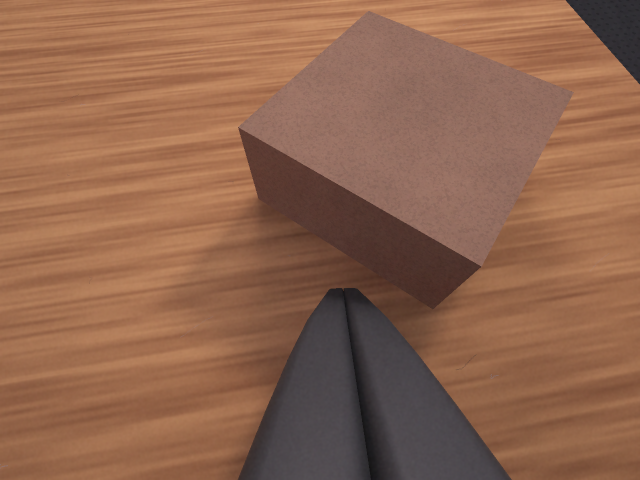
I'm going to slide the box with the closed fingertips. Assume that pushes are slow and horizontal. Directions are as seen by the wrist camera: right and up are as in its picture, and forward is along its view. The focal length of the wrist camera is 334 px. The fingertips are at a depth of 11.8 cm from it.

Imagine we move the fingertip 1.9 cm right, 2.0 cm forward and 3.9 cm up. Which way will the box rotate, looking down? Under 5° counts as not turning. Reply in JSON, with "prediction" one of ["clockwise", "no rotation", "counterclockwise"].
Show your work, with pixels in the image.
The push goes from (342, 296) to (385, 194).
In the image, it goes mostly up.
The center of mass is at (398, 151). Projected to the push's height, it's at (395, 161).
The push's line passes through the center of mass.
Pushing up, through the center of mass, slides it with almost no turn.
Answer: {"prediction": "no rotation"}

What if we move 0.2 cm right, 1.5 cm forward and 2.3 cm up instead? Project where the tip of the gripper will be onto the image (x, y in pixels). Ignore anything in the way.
(345, 233)

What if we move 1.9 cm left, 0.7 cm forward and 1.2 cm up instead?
(291, 260)

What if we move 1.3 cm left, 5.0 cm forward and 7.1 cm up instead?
(310, 139)
